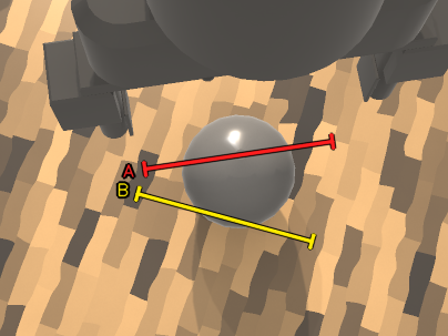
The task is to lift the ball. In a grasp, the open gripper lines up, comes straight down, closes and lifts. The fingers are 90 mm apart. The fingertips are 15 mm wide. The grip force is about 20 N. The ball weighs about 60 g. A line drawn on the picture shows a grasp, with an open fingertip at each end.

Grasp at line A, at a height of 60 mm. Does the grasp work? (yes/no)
no
